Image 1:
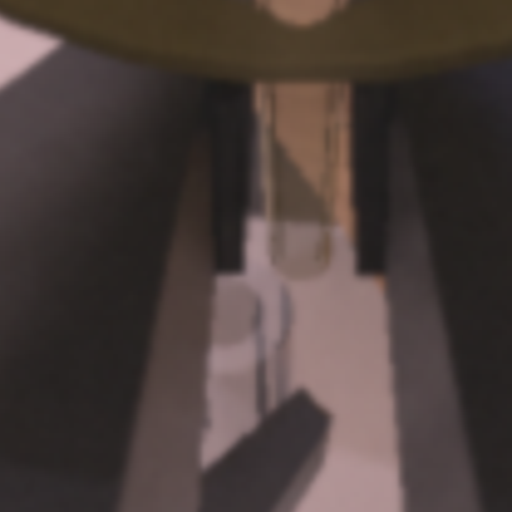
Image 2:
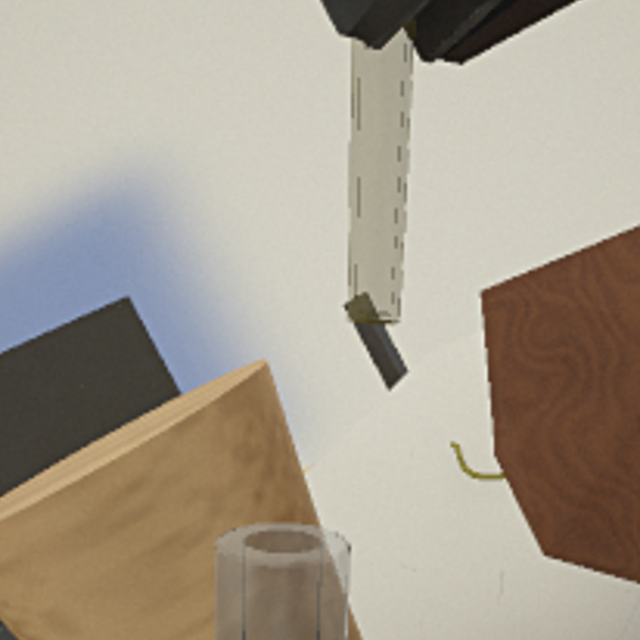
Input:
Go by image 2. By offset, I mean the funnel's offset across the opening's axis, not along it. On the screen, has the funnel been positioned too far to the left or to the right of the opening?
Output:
It has been positioned too far to the right.
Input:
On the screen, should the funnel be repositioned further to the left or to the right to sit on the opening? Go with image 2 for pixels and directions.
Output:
It should be repositioned further to the left.
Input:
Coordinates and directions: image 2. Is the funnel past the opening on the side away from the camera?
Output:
Yes
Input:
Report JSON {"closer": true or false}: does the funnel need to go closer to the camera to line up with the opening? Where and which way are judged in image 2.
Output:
{"closer": true}
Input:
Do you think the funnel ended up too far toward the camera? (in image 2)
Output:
No
